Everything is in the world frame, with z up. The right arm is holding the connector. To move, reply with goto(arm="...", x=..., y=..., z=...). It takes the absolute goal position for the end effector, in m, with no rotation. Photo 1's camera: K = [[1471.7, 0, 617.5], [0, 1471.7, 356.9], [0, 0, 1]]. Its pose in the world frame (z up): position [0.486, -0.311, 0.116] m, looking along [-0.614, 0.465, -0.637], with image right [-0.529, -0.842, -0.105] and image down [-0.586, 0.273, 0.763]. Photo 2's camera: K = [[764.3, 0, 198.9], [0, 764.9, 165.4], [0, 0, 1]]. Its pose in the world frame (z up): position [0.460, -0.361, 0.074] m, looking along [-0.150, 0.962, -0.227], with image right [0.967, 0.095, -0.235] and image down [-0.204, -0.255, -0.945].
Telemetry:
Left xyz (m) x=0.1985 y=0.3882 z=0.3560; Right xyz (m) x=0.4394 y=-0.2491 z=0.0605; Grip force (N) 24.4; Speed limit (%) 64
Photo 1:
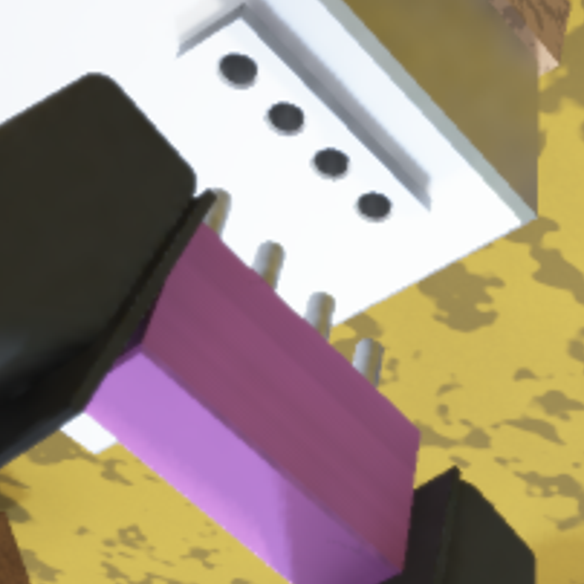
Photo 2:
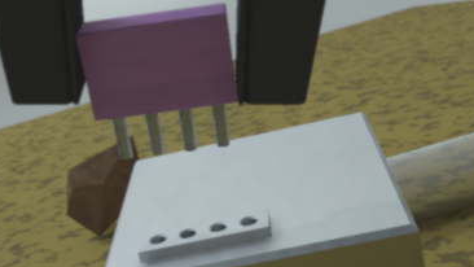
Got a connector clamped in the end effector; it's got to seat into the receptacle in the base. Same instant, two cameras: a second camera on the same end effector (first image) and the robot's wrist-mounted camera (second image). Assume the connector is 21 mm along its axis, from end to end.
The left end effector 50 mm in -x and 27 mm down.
goto(arm="left", x=0.1485, y=0.3882, z=0.3290)

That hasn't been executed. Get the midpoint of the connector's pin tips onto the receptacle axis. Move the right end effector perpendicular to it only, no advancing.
goto(arm="right", x=0.4402, y=-0.2487, z=0.0606)
